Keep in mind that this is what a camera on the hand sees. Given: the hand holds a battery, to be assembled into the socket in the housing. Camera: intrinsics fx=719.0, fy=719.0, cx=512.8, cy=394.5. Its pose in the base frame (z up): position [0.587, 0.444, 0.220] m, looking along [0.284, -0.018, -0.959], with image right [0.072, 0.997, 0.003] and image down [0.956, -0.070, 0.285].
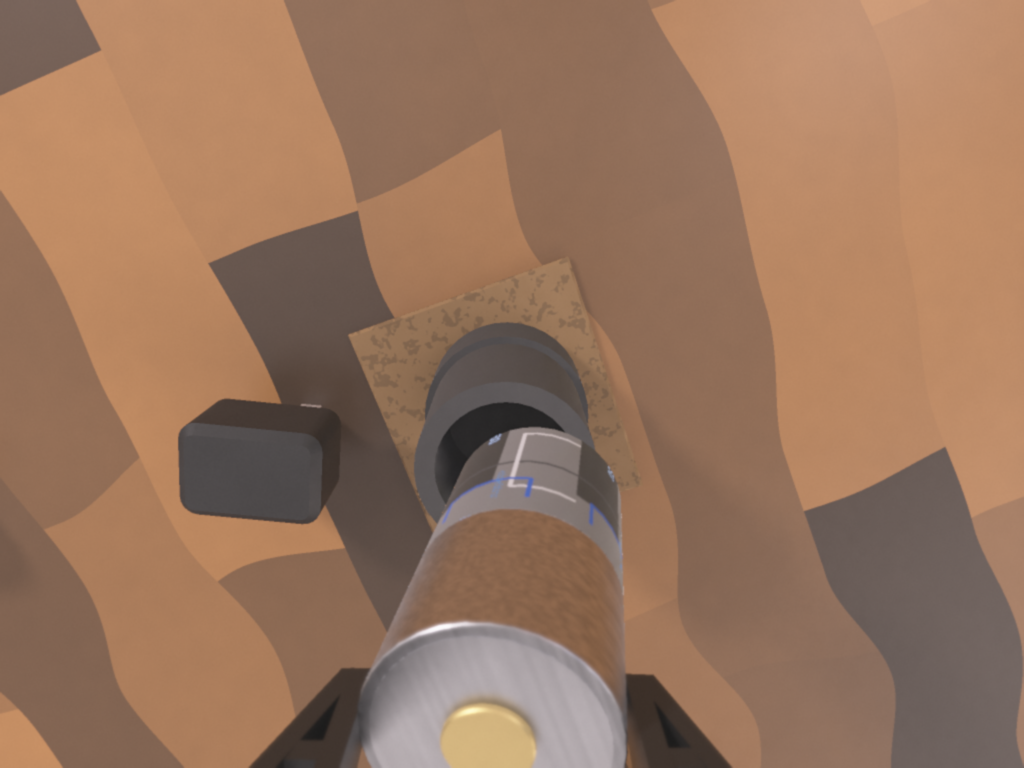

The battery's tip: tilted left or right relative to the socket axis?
right
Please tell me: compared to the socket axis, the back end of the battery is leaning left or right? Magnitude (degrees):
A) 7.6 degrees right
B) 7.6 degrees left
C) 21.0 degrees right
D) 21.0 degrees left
B
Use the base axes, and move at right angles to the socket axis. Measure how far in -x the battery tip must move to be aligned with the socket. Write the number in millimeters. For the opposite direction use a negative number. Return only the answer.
-2.8
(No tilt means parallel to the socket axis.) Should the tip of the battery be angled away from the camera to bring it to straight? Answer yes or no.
yes
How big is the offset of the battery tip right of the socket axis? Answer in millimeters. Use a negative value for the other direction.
+6.6
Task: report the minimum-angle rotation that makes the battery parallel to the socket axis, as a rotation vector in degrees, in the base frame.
[-8, -2, 0]
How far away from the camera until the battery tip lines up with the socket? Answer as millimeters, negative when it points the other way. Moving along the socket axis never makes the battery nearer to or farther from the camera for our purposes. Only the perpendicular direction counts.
+3.1
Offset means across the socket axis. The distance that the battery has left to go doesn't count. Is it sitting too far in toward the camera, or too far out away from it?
Too far in toward the camera
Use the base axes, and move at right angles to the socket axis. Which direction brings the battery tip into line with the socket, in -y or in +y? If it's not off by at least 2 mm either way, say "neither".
-y
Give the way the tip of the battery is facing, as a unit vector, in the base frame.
[-0.03, 0.13, -0.99]
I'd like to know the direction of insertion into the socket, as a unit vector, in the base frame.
[0.00, 0.00, -1.00]
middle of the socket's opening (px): (505, 470)
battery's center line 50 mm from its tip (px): (501, 677)
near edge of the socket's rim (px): (503, 402)
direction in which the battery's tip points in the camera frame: [0.13, -0.32, 0.94]
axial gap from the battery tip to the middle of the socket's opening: 25.1 mm
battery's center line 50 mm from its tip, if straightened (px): (551, 665)
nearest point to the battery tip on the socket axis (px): (504, 518)
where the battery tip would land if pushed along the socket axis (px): (533, 457)
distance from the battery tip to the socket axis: 7.3 mm
